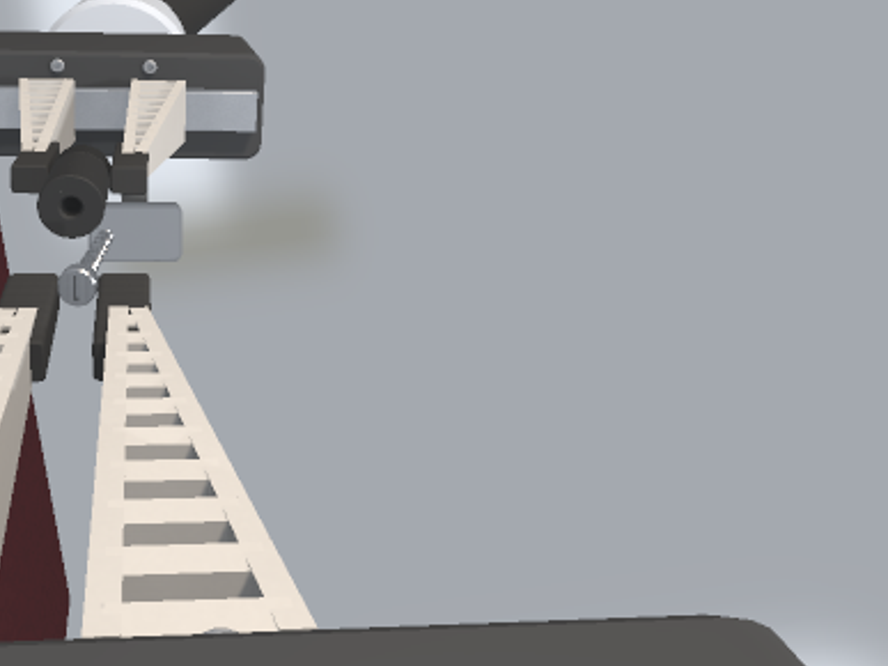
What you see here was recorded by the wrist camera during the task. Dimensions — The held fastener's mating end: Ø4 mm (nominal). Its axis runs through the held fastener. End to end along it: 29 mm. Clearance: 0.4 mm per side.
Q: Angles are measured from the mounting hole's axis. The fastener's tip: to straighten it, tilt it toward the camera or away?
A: Toward, by 2°.
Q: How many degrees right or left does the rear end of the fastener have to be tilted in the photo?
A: 7° right.
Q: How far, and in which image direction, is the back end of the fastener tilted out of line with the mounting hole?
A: 7° to the left
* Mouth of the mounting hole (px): (70, 207)
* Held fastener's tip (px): (105, 237)
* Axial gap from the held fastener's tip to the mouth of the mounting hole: 8.9 mm
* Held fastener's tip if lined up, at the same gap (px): (65, 221)
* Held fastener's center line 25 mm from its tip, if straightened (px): (96, 287)
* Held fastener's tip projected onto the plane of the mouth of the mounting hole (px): (108, 222)
